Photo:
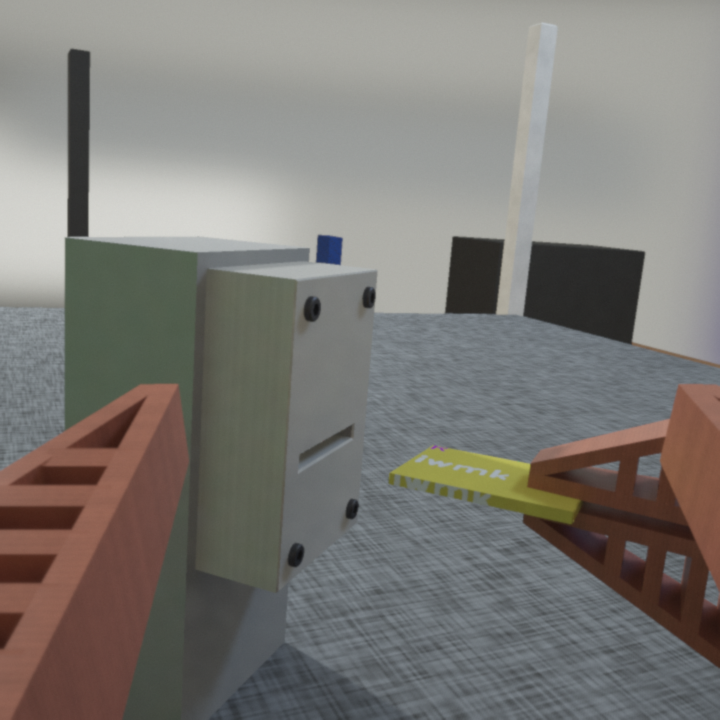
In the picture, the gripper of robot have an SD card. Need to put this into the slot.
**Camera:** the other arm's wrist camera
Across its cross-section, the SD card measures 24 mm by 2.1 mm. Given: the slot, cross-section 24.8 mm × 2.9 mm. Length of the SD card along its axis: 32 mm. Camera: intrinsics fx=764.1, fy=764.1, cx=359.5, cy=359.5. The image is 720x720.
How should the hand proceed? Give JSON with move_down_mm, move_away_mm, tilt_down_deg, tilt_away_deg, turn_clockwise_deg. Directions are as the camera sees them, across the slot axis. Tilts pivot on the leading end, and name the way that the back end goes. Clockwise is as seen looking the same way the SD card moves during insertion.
{"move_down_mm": 0.1, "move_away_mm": 0.0, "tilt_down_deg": 0, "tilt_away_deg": 1, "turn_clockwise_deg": -3}
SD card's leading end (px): [411, 463]
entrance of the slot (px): [328, 446]
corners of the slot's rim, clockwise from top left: [300, 455], [353, 424], [352, 438], [299, 470]
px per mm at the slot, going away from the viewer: 1.9
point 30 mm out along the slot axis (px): [475, 477]
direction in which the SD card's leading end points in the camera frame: [-0.91, -0.14, 0.39]
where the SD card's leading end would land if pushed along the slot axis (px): [328, 445]
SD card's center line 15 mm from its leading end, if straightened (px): [488, 479]
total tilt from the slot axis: 1°
